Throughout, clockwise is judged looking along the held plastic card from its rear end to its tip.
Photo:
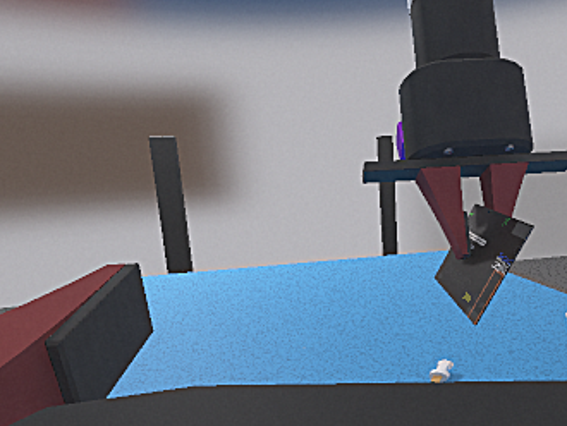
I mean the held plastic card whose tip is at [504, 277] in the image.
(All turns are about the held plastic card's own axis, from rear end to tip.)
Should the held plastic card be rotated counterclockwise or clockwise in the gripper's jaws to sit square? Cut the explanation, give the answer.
Clockwise
